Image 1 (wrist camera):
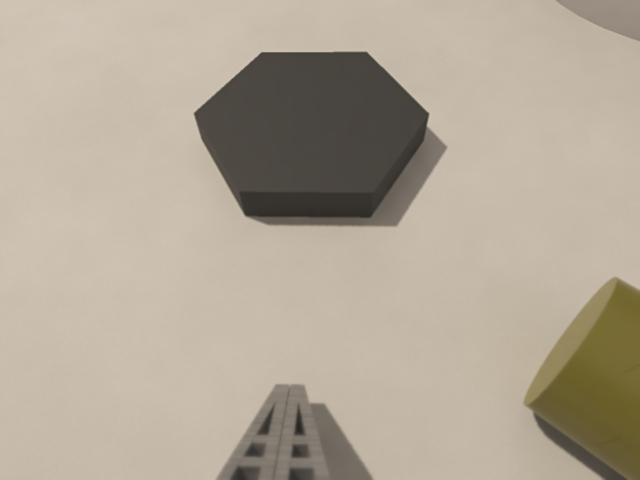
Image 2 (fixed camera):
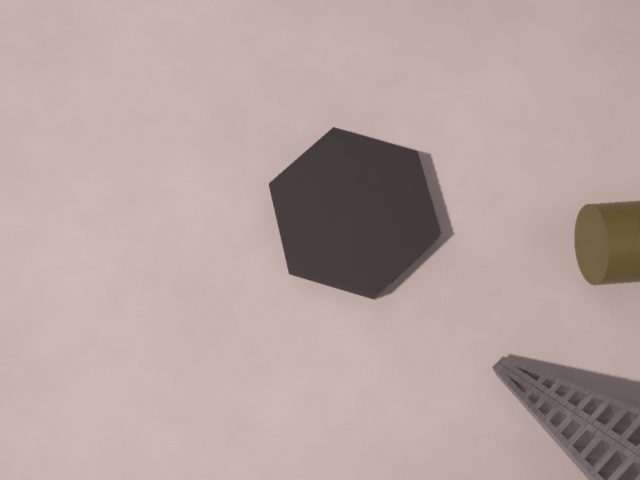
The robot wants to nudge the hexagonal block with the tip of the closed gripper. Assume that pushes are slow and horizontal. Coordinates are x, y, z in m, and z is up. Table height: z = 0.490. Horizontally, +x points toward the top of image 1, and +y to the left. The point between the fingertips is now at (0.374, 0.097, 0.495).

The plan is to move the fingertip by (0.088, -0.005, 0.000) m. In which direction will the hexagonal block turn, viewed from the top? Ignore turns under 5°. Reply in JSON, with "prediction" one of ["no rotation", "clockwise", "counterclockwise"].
{"prediction": "no rotation"}

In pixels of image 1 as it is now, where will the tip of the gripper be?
(314, 134)

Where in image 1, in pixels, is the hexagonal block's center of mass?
(311, 127)

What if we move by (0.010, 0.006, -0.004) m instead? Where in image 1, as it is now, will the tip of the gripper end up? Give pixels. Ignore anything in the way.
(270, 363)
